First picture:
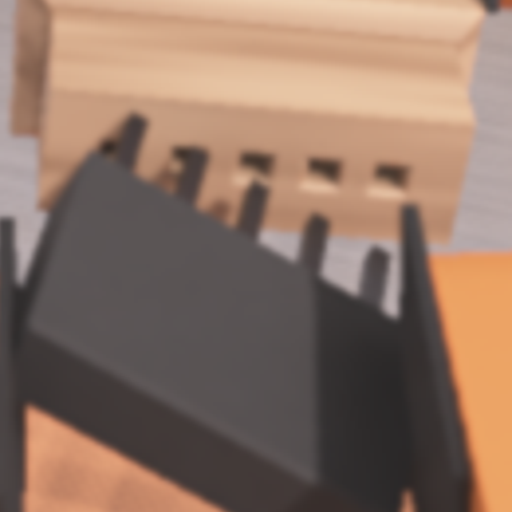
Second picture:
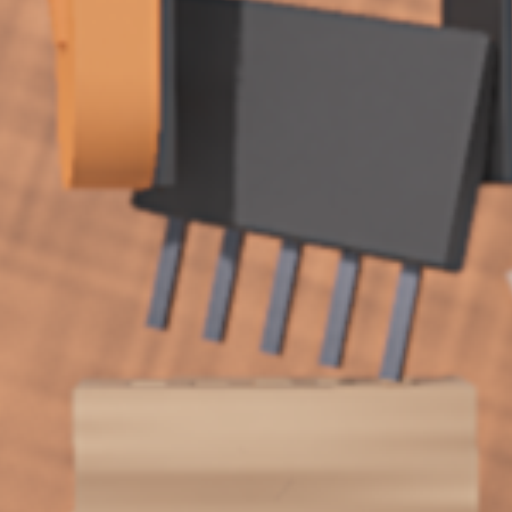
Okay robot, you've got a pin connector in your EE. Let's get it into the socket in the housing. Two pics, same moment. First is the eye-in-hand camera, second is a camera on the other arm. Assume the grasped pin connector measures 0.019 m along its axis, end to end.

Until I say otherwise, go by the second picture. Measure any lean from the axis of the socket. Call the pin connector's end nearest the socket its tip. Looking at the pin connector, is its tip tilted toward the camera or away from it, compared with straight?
toward
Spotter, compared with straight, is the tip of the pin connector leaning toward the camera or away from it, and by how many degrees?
Toward the camera, 2°
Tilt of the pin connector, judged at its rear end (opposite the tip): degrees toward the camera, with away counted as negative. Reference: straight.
-2°
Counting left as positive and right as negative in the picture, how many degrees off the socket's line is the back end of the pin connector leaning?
-12°
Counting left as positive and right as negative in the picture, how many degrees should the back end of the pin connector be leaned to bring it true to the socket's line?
12°
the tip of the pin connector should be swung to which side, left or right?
right
